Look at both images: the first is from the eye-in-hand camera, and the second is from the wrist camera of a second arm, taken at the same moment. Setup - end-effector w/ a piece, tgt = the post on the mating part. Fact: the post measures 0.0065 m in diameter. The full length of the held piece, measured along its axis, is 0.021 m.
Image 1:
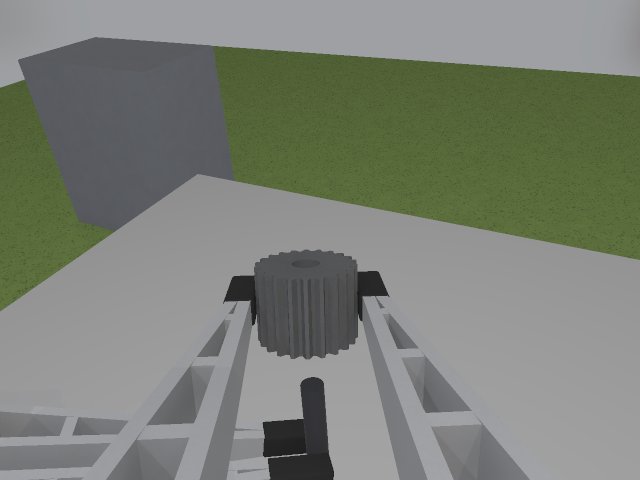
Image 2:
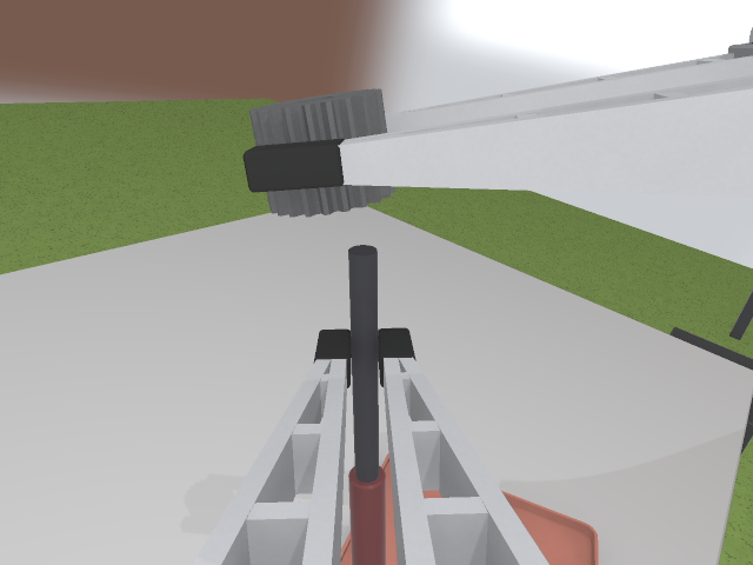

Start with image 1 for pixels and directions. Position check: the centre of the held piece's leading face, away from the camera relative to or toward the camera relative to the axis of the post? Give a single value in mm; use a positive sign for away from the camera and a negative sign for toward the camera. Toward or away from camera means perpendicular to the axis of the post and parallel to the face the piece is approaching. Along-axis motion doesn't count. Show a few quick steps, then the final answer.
Image 1: leading end at (308, 335), post at (312, 384)
Image 2: leading end at (332, 198), post at (362, 250)
Let g be the gap along the axis, d the offset away from image 1's camera, and s the offset to the right in image 1
s ≈ 0.1 mm
In image 1 it looks 13.1 mm out along the axis: 0.77 g + 0.63 d = 13.1
In image 2 it looks -6.3 mm across the axis (right is positive): -0.99 d + 0.13 s = -6.3
Solving: g = 11.8 mm, d = 6.4 mm
Answer: 6.4
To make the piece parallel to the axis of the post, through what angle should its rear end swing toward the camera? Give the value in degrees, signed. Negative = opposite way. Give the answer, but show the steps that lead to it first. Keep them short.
If it were straight, the piece would be seen about 56° from end-on
It's seen about 64° from end-on
Its rear end leans 64 - 56 = 8° away from the camera, so its leading end points toward the camera
Answer: 8
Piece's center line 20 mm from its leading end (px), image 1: (305, 266)
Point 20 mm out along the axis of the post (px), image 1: (306, 322)
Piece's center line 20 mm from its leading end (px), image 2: (316, 103)
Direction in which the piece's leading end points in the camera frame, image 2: [0.14, 0.92, 0.36]
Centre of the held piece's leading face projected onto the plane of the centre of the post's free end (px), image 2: (334, 249)
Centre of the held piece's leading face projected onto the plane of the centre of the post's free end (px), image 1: (311, 370)
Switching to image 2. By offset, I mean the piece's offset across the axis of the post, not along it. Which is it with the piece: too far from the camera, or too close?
Too far from the camera, 1.1 mm.
